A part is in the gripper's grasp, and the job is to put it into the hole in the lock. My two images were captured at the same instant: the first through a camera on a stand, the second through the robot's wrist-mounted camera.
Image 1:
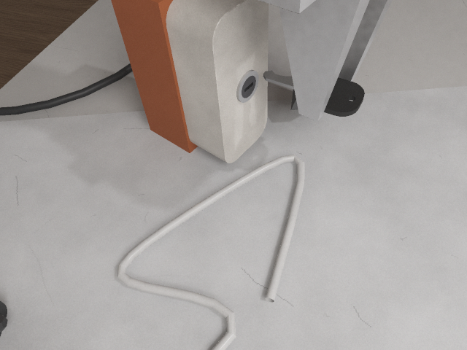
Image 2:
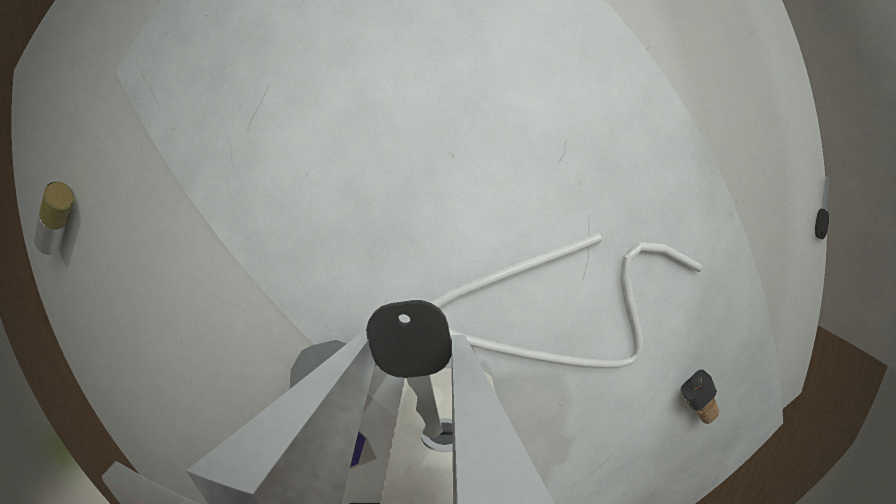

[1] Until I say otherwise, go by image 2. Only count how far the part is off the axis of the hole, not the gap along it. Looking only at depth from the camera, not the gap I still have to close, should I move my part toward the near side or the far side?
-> Toward the far side.
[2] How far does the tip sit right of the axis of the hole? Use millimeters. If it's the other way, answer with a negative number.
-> -4.5
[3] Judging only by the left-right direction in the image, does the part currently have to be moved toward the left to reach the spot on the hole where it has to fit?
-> No
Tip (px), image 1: [264, 73]
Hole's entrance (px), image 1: [248, 87]
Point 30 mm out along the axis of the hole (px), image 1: [291, 106]
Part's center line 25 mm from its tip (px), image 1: [305, 86]
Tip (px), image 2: [433, 436]
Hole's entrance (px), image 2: [444, 433]
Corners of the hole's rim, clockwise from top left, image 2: [434, 431], [454, 431], [454, 435], [434, 435]
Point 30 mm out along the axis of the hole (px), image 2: [444, 376]
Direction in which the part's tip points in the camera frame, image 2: [0.16, 0.96, 0.21]
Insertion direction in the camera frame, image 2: [0.00, 0.97, 0.23]
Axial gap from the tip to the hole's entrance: 8.1 mm
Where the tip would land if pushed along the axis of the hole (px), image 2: [433, 450]
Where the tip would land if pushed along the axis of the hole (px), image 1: [252, 68]
